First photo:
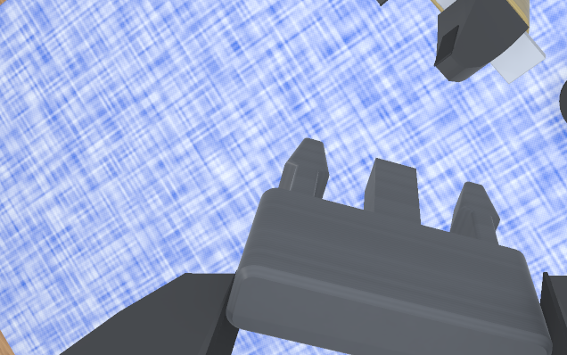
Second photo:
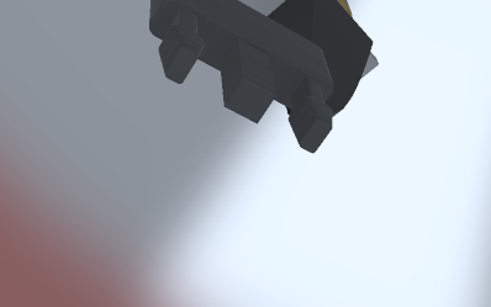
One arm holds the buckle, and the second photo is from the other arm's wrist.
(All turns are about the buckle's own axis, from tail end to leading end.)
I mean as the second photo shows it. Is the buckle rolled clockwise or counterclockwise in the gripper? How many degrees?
Counterclockwise, 16.8°
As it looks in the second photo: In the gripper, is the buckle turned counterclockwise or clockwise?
Counterclockwise
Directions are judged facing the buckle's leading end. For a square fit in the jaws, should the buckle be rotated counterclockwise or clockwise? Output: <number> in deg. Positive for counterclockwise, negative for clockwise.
-16.8
